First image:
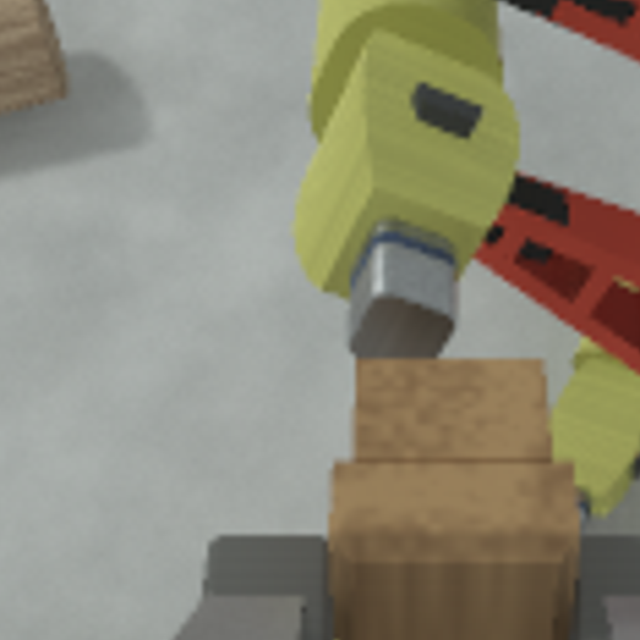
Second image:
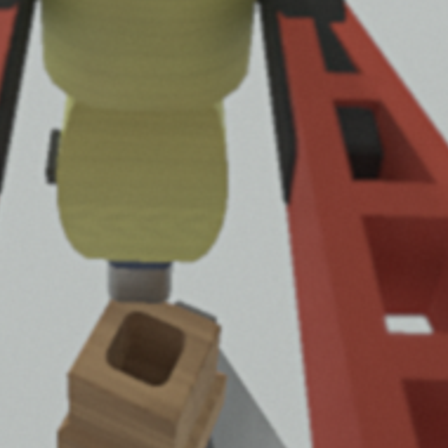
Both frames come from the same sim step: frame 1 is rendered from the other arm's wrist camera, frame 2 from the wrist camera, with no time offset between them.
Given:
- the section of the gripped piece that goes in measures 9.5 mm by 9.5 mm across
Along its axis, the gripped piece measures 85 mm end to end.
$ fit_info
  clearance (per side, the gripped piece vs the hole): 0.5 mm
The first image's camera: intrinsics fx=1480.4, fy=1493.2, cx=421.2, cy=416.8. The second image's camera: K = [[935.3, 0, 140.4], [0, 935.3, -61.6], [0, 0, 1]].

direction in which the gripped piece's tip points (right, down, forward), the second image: [-0.02, 0.82, 0.57]
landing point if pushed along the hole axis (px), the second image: (138, 313)

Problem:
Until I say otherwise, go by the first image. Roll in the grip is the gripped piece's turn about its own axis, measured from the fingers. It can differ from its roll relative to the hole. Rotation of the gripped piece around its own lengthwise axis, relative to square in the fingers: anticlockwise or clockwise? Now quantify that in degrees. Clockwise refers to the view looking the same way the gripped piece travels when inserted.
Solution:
0°
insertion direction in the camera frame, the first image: [0.00, 0.68, -0.73]

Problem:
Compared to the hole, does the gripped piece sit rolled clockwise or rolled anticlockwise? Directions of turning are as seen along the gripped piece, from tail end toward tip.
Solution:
anticlockwise

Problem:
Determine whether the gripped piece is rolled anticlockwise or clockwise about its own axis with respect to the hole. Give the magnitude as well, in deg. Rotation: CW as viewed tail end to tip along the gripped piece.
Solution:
anticlockwise, 24°
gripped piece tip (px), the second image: (139, 276)

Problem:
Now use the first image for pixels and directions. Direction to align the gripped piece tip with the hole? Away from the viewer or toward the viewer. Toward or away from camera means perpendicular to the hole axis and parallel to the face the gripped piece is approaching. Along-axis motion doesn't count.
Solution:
away

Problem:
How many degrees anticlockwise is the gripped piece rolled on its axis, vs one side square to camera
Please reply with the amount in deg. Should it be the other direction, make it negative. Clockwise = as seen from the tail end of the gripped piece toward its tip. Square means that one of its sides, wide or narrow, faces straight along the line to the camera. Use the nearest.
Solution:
23
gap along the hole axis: 9.3 mm
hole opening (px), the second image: (146, 347)
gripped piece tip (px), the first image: (401, 336)
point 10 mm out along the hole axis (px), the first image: (447, 358)
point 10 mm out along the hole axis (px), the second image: (147, 308)
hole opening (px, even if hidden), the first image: (449, 424)
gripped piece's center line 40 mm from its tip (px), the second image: (145, 81)
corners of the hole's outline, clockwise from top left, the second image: (130, 306), (191, 333), (163, 392), (99, 362)
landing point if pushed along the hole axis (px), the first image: (400, 398)
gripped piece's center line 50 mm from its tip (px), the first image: (405, 81)
